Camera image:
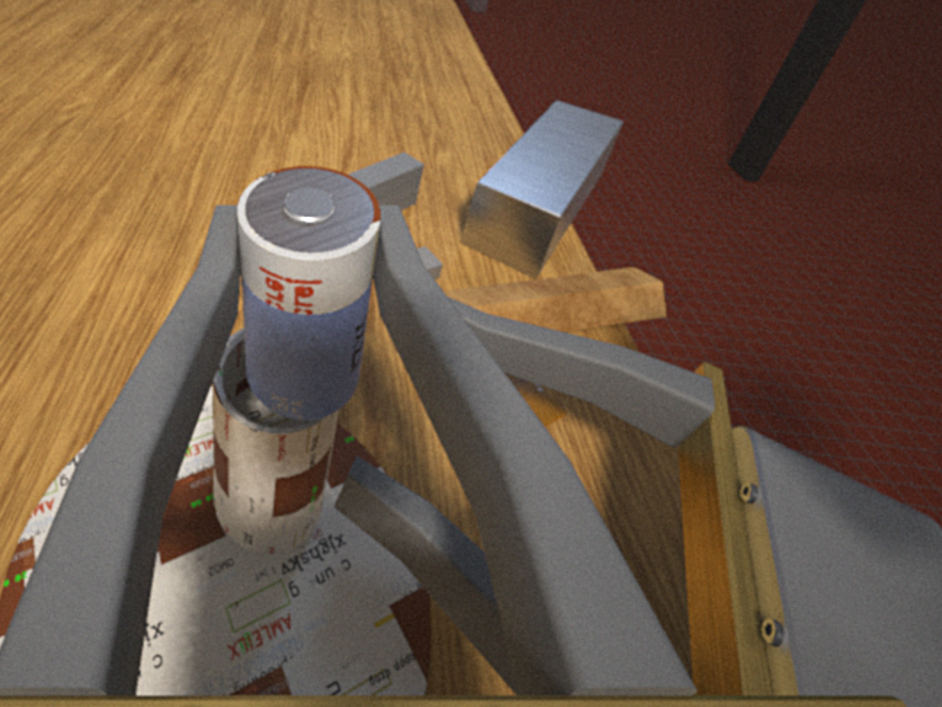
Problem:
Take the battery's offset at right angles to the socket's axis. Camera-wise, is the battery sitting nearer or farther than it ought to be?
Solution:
nearer
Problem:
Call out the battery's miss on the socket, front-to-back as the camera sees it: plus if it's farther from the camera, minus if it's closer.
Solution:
-1.9 mm
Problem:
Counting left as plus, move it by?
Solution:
7.2 mm
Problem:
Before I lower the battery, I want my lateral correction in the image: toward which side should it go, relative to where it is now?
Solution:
The left.
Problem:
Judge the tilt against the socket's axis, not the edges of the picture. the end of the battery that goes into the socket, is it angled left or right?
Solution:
right
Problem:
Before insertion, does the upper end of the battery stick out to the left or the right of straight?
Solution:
left
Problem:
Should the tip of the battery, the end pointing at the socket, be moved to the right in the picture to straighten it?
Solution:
No
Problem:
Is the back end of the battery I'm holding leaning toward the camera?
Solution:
Yes.
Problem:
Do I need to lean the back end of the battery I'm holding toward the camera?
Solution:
No.
